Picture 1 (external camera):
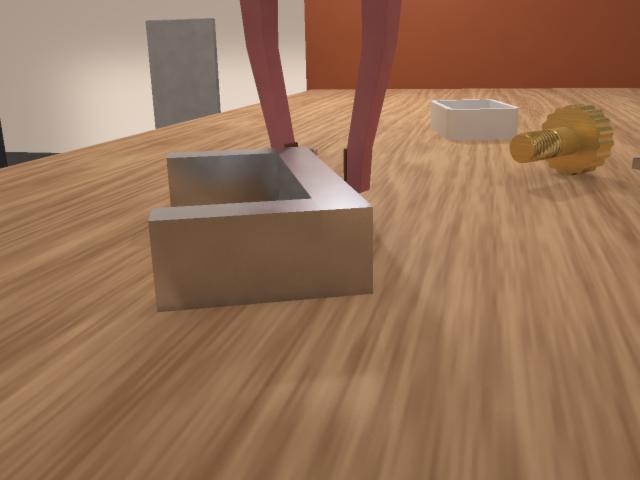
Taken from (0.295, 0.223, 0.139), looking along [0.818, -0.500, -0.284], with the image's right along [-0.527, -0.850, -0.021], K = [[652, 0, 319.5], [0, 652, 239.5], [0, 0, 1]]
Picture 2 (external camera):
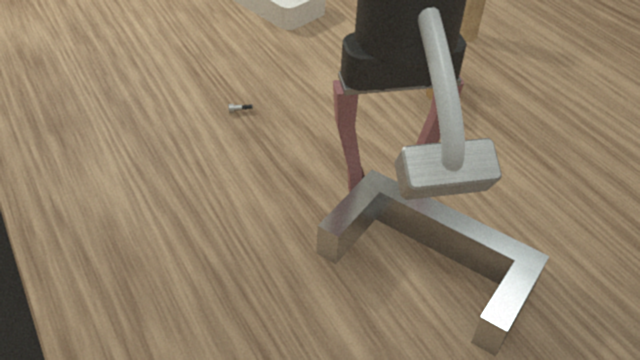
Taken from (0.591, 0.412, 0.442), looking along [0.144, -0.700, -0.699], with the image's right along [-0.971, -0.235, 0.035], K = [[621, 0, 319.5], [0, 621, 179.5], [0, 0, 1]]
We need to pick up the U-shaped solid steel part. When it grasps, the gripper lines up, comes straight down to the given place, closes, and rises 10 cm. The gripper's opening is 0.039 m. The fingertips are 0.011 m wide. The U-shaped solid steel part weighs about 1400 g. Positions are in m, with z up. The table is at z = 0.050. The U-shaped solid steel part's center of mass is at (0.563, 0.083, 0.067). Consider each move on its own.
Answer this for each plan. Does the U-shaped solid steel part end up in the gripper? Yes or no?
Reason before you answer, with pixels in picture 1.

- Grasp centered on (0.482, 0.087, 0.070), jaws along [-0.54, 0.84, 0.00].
Open fingertips: (348, 257) and (386, 229)
Their height above the table: 0.020 m
Way in: clear.
The fingers overlap it by 0.014 m from their tips.
They meet a corner or a slope.
That's too steep for friction to hold.
Answer: No

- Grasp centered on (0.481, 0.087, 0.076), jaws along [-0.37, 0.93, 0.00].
Open fingertips: (341, 239) and (398, 215)
Their height above the table: 0.026 m
Way in: clear.
The fingers overlap it by 0.007 m from their tips.
They meet a corner or a slope.
That's too steep for friction to hold.
Answer: No
